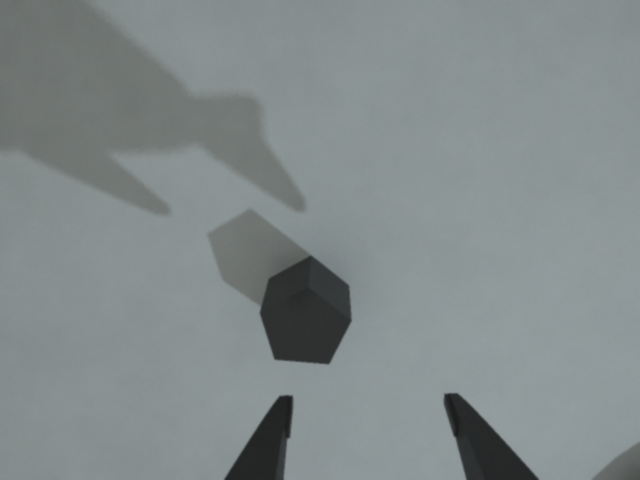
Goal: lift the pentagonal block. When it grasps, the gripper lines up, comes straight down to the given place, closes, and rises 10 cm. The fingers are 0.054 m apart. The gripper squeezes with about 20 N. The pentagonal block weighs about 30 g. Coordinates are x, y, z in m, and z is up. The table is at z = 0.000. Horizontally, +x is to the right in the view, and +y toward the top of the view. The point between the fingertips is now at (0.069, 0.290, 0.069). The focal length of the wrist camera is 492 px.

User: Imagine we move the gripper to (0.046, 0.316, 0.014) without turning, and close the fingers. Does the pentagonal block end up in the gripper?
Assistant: No.

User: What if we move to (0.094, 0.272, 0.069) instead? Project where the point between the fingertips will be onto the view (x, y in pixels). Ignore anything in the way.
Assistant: (431, 439)

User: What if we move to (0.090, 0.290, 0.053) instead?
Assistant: (417, 372)
